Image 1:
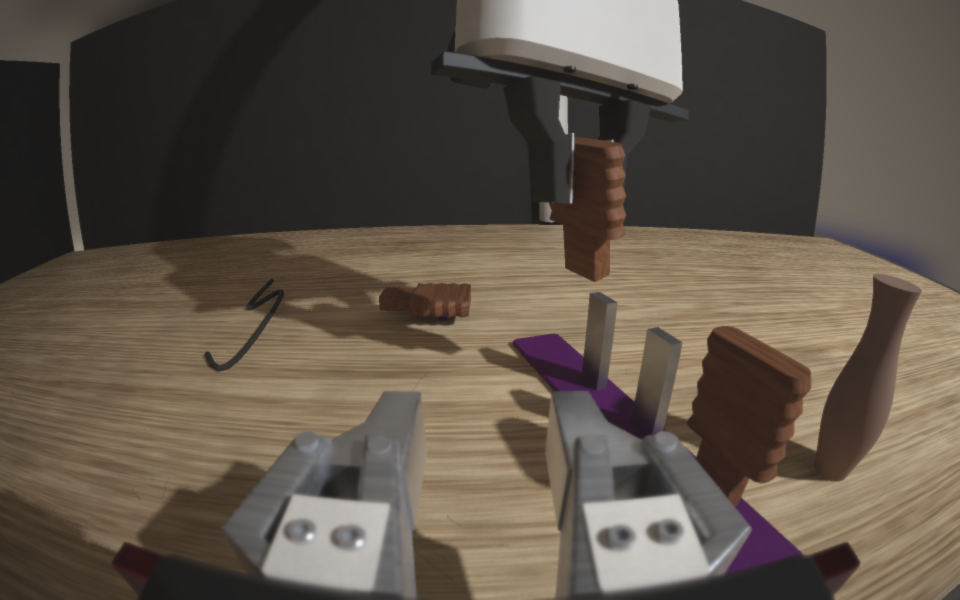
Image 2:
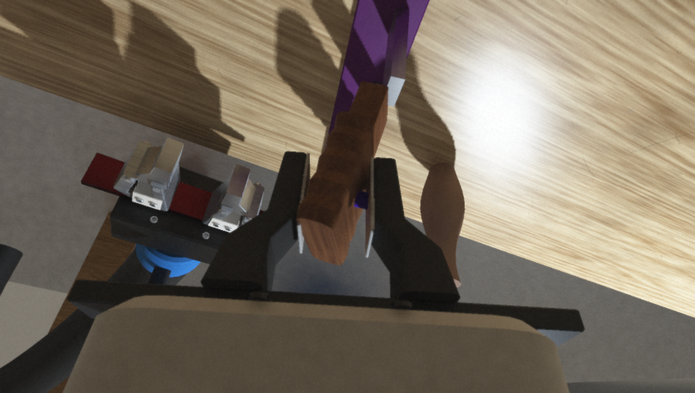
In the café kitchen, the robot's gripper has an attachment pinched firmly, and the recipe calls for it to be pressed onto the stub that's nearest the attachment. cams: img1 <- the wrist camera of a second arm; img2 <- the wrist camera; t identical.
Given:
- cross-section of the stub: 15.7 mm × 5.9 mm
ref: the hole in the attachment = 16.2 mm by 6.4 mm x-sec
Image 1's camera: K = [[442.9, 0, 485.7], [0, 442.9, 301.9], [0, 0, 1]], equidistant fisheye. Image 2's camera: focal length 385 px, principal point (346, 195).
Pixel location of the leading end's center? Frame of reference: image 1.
(587, 271)
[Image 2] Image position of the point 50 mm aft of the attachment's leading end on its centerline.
(332, 214)
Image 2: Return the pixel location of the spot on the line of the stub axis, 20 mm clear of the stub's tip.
(389, 128)
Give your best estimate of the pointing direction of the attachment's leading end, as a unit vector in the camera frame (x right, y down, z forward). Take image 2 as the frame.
[0.31, -0.85, 0.42]
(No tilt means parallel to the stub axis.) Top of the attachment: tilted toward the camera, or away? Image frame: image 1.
Toward
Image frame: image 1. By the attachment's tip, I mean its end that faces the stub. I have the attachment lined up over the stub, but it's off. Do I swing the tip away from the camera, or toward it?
Toward the camera.
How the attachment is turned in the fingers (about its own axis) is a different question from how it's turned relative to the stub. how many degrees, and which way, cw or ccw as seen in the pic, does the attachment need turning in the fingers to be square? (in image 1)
7° cw
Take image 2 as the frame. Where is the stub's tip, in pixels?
(392, 92)
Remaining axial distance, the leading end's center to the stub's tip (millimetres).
12.1 mm
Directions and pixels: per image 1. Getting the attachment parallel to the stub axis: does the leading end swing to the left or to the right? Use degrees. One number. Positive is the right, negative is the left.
-5
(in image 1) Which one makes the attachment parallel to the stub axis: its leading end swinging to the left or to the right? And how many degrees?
Left, 5°
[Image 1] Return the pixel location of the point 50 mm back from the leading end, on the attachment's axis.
(583, 166)
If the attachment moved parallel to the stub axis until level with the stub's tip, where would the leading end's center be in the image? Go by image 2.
(377, 80)
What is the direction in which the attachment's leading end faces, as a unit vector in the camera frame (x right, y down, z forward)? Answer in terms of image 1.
[0.12, 0.86, 0.50]
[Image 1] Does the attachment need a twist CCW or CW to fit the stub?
It needs a 14° twist CW.
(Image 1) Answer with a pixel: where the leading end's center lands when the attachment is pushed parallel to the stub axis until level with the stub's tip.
(585, 296)
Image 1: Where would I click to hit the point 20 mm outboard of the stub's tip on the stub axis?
(607, 256)
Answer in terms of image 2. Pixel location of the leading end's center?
(374, 101)
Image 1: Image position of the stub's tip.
(603, 297)
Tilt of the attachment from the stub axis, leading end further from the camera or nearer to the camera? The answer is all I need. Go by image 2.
Nearer
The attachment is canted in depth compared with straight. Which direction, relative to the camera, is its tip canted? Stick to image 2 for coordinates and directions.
Toward the camera
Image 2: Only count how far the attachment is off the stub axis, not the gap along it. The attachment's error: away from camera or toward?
Toward the camera.
